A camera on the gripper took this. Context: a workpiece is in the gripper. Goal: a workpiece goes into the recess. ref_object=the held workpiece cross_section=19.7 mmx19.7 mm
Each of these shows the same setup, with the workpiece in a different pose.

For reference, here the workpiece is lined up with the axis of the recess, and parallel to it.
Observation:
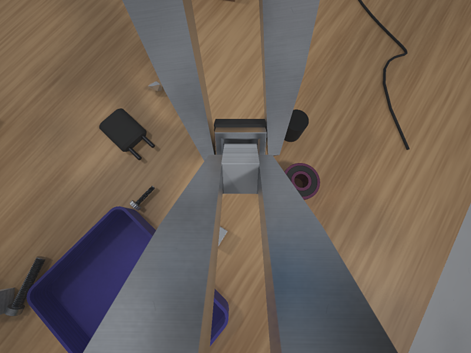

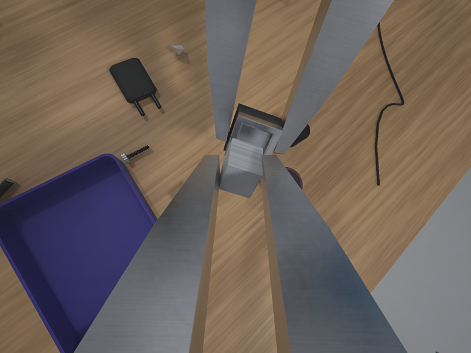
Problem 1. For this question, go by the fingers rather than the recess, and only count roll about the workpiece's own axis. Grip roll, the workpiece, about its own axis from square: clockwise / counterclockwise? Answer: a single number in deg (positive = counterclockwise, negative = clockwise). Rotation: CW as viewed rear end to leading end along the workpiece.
-20

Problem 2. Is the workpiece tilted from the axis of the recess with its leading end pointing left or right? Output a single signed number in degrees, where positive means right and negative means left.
1

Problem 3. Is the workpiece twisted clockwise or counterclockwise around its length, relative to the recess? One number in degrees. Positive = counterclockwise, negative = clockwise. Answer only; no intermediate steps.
-1

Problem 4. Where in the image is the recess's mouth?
x=252, y=144

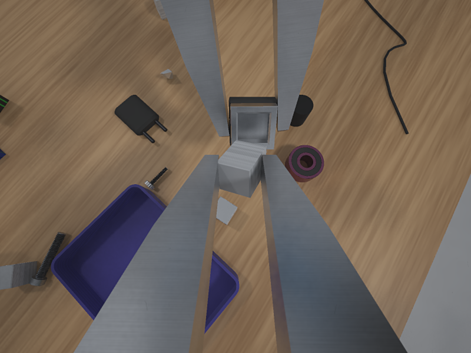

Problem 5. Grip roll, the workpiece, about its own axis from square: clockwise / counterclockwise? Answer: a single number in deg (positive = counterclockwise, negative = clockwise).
2

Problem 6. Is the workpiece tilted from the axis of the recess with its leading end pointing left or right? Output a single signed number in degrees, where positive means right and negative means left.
25

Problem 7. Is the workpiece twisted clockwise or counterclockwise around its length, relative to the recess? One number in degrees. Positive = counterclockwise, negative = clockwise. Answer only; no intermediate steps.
0

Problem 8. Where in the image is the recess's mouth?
x=253, y=129

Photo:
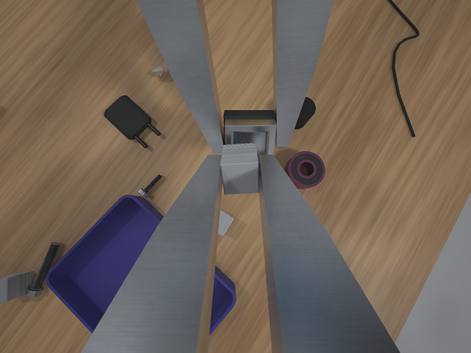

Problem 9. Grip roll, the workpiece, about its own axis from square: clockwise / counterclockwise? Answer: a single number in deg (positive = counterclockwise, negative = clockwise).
4

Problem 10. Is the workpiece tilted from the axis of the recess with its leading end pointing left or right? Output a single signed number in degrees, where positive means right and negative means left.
0

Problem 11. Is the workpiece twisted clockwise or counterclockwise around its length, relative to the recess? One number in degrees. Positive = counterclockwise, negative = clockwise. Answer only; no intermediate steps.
4

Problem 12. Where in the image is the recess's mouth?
x=249, y=148

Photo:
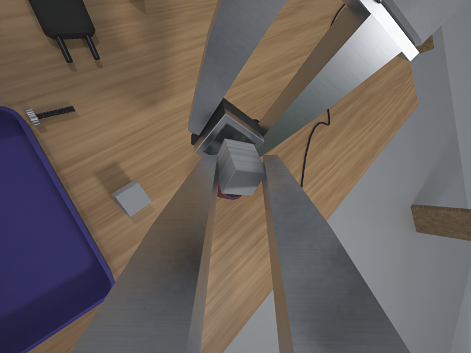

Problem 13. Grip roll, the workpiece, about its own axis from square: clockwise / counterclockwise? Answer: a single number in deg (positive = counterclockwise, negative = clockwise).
-25

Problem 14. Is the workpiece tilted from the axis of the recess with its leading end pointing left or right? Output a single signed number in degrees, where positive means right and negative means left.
-5

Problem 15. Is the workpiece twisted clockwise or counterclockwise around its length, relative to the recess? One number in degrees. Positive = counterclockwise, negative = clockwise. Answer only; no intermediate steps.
17

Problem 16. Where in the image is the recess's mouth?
x=229, y=147

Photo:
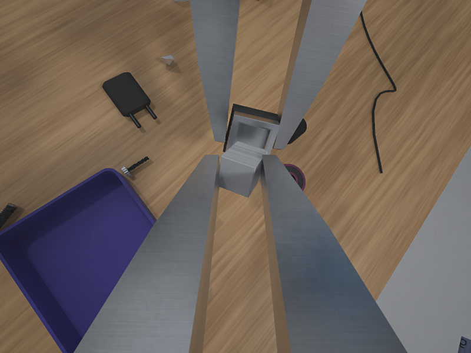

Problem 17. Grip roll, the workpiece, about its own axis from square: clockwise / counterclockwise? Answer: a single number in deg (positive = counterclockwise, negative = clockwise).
-11

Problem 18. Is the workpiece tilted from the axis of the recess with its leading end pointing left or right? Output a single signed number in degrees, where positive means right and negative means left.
20

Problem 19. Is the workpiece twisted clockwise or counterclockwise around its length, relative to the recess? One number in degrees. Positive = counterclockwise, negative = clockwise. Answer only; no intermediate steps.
3

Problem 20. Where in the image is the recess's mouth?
x=251, y=142

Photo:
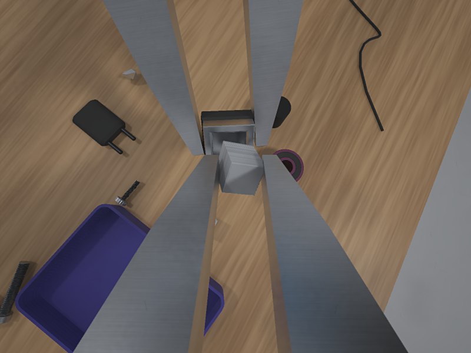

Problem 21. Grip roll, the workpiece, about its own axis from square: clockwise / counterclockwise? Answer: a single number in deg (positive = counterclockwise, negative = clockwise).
-17

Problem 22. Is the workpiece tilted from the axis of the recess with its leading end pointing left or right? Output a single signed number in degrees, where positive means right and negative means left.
-7

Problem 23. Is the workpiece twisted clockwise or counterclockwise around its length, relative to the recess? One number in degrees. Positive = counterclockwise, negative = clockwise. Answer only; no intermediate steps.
-17

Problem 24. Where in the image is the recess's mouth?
x=229, y=148

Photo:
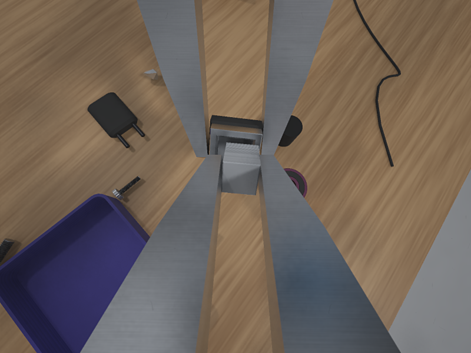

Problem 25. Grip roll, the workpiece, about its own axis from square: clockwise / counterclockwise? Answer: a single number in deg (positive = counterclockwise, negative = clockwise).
-5

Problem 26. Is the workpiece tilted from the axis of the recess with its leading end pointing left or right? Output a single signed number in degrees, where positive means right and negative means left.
1

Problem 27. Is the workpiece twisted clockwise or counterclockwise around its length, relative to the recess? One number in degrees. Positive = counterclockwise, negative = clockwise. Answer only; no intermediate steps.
2

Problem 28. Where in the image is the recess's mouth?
x=233, y=155
